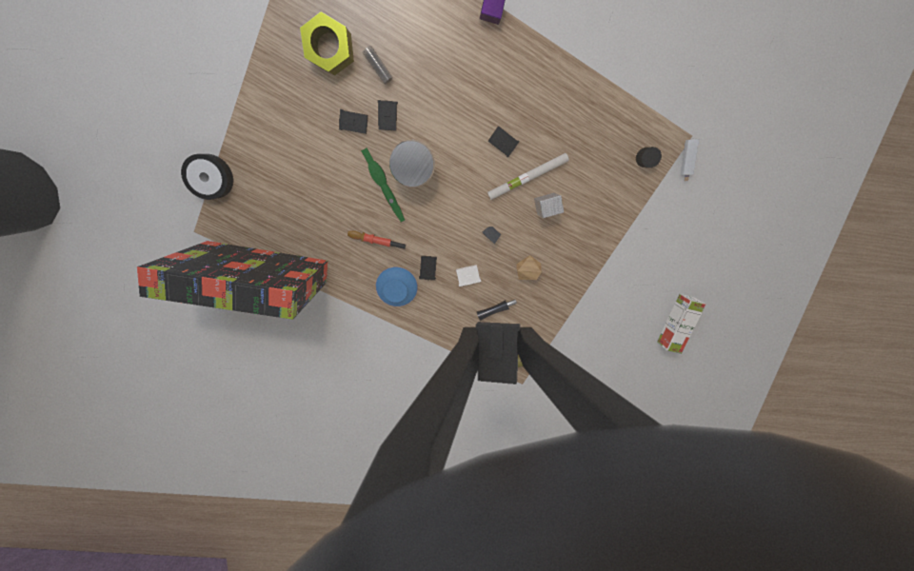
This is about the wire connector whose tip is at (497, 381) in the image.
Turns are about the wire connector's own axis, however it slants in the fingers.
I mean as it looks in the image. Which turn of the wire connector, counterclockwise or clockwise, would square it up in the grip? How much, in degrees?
Counterclockwise, 14°

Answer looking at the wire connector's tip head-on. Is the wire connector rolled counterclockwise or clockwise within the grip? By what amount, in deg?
Counterclockwise, 14°
